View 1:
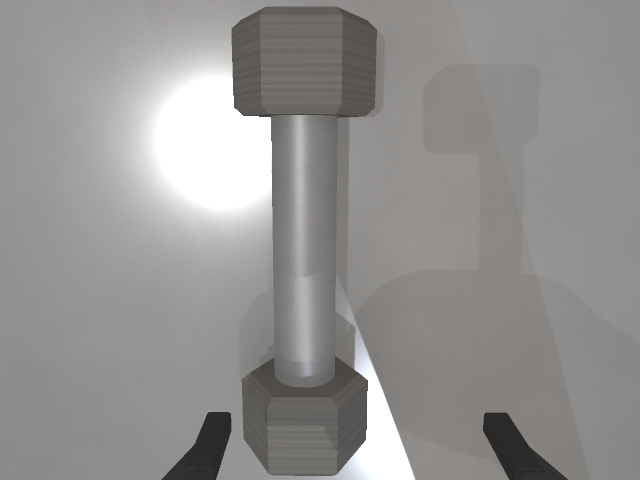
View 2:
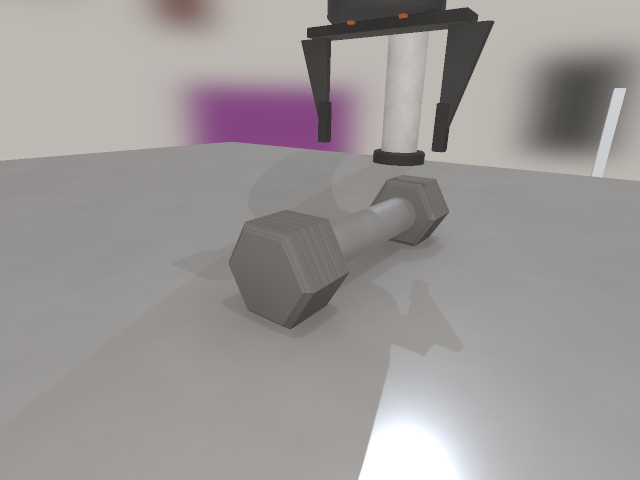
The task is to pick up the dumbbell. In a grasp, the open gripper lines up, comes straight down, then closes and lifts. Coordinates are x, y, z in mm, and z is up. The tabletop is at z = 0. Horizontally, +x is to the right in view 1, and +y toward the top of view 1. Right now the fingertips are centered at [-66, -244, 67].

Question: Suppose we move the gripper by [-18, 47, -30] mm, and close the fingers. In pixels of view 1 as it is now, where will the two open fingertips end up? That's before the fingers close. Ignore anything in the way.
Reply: [191, 251] and [413, 251]

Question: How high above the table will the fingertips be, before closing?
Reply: 37 mm

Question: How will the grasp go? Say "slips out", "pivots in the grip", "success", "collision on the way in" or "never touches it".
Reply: never touches it

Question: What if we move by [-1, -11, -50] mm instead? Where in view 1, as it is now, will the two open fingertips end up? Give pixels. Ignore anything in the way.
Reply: [251, 377] and [440, 377]
